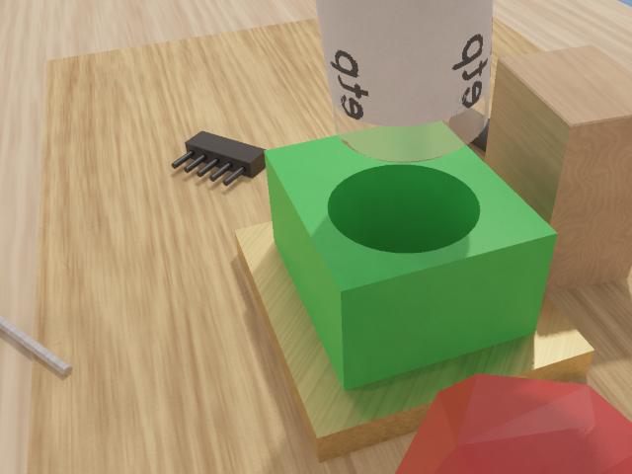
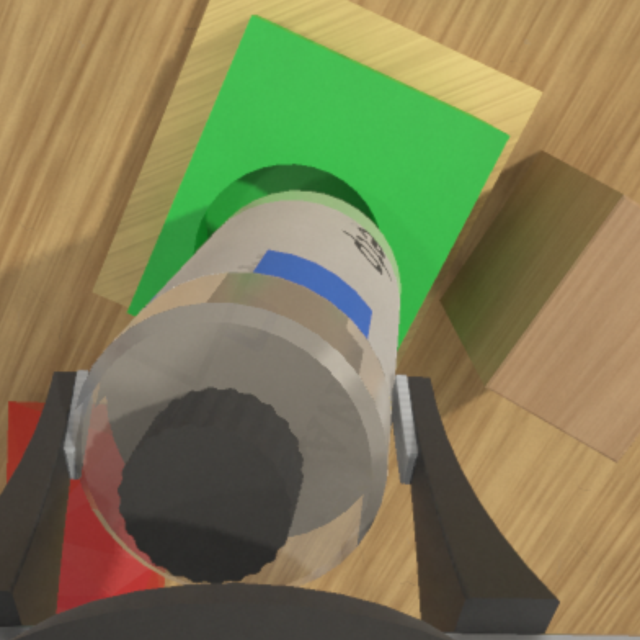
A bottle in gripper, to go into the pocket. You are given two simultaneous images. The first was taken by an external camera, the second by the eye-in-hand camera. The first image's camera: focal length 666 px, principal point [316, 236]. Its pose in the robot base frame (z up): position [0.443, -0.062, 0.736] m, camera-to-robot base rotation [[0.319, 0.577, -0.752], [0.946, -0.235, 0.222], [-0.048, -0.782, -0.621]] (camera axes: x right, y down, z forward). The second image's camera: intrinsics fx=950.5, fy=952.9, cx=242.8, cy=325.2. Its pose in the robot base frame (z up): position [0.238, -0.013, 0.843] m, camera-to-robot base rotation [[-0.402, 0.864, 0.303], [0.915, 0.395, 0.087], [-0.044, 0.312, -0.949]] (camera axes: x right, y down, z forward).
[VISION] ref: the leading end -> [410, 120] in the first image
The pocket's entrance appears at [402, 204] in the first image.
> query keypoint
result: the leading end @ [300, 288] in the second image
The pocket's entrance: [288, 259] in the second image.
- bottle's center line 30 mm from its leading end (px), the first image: [404, 22]
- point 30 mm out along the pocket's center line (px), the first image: [406, 118]
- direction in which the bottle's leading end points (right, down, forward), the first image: [0.15, 0.72, 0.68]
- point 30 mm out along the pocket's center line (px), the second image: [288, 293]
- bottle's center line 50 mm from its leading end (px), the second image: [265, 367]
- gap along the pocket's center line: 0.0282 m
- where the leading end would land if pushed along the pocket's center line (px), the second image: [298, 256]
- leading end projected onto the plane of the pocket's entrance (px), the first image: [406, 200]

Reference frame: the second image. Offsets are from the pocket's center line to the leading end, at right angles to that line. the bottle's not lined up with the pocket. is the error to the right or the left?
to the right

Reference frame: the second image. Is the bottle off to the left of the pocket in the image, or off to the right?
It's off to the right.

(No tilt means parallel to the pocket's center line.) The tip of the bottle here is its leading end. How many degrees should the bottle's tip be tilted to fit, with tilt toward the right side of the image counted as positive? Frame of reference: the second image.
-8°

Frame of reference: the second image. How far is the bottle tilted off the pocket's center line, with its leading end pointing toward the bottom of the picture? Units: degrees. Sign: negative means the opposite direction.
0

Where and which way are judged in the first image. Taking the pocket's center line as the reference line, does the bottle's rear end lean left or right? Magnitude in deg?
left, 5 degrees
